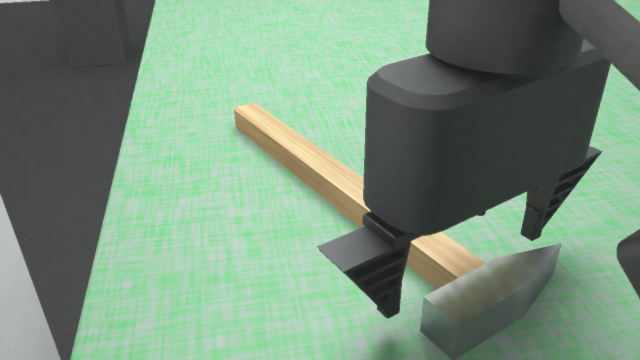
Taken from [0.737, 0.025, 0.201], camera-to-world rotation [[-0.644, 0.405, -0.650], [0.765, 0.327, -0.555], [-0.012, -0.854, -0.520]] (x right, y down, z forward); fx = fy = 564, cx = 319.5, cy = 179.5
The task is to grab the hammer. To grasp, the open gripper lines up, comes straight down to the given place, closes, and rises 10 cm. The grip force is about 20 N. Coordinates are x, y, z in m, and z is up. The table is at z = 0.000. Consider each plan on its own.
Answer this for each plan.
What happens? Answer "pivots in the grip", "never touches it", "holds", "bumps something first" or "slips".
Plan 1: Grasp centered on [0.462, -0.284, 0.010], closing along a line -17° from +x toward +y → pivots in the grip
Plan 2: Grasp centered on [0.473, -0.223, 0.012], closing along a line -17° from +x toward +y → pivots in the grip
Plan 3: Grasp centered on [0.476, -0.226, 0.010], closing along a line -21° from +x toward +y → pivots in the grip
